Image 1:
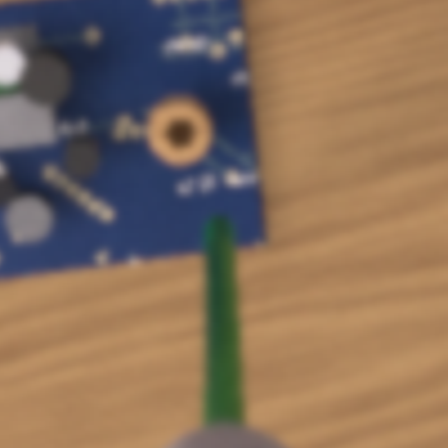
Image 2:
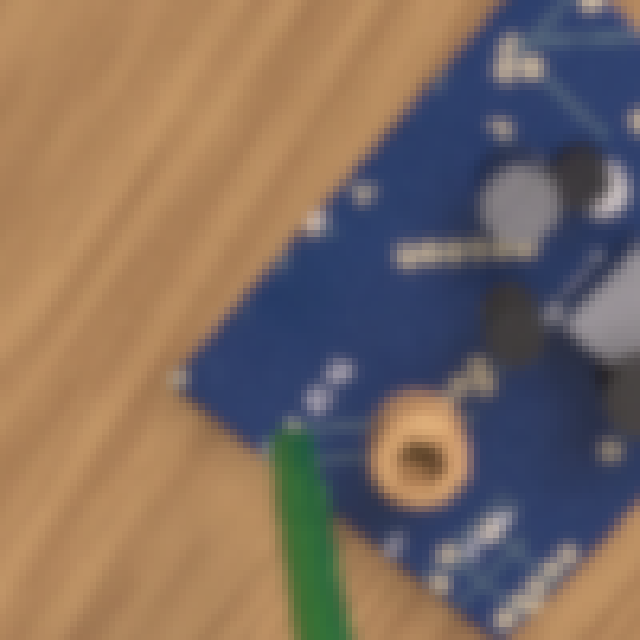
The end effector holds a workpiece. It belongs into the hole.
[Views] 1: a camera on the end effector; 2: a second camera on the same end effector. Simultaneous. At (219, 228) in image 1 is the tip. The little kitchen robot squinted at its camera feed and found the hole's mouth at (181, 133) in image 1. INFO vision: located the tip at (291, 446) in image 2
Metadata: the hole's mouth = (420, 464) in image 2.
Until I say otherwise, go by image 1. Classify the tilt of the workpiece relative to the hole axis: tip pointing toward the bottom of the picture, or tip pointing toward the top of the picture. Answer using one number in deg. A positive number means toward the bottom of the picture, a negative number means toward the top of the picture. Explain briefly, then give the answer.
Tip at (219, 228)
50 mm back along its center line: (223, 372)
If it were straight, that would be at (259, 368)
The difference has a component of 3.7 px toward the bottom of the picture
At about 10.35 px/mm, that's 3.7 / 10.35 = 0.4 mm
Its rear end leans asin(0.4 / 50) = 0° that way
Answer: 0
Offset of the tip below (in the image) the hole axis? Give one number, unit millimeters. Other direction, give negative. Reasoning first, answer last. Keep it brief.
Tip at (219, 228), hole at (181, 133)
Gap along the axis ≈ 7.3 mm
Pushed straight in, it lands at (215, 213)
Its miss has a component of 79.3 px toward the bottom of the picture
Scale that way ≈ 8.02 px/mm
Offset = 79.3 / 8.02 = 9.9 mm
Answer: 9.9
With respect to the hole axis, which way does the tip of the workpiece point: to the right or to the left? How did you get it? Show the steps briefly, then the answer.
Tip at (219, 228)
50 mm back along its center line: (223, 372)
If it were straight, that would be at (259, 368)
The difference has a component of 35.8 px to the left
At about 10.97 px/mm, that's 35.8 / 10.97 = 3.3 mm
Its rear end leans asin(3.3 / 50) = 4° that way, so its tip points to the right
Answer: right
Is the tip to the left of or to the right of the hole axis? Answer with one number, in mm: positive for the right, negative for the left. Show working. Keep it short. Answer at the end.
Tip at (219, 228), hole at (181, 133)
Gap along the axis ≈ 7.3 mm
Pushed straight in, it lands at (215, 213)
Its miss has a component of 35.7 px to the right
Scale that way ≈ 8.2 px/mm
Offset = 35.7 / 8.2 = 4.4 mm
Answer: 4.4
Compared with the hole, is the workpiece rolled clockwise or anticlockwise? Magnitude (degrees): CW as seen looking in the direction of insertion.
Can't tell exactly from this view: probably between 19° clockwise and 14° anticlockwise. I'd look again from closer, or from another side.
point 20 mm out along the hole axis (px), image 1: (190, 171)
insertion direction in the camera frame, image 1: [0.00, -0.30, 0.95]
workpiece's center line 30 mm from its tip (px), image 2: (319, 612)
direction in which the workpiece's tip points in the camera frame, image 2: [-0.13, -0.50, 0.86]
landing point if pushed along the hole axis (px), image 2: (290, 408)
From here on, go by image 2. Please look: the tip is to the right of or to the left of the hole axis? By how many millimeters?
left, 9.4 mm
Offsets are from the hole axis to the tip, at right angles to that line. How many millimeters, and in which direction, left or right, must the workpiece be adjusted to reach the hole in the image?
9.4 mm, right
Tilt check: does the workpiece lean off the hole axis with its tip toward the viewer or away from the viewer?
away
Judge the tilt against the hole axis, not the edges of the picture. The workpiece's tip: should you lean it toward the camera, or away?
toward
